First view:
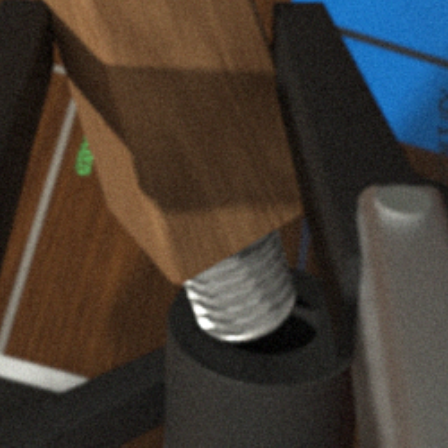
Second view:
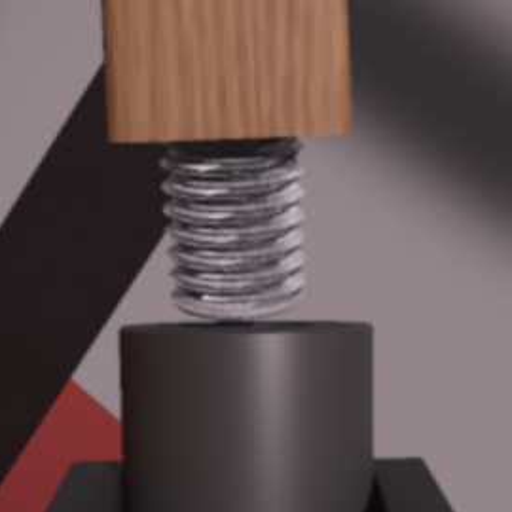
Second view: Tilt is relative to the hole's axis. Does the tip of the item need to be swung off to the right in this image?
No.

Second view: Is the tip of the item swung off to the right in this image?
Yes.

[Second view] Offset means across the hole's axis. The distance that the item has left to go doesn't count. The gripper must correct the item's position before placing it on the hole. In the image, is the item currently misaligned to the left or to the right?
To the left

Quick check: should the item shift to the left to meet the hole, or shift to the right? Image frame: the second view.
It should shift to the right.

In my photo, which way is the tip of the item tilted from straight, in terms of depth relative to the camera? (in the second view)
Away from the camera

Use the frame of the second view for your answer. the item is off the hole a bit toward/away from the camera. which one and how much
toward, 2.9 mm

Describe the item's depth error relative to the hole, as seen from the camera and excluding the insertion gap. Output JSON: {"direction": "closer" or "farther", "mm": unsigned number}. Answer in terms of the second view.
{"direction": "closer", "mm": 2.9}
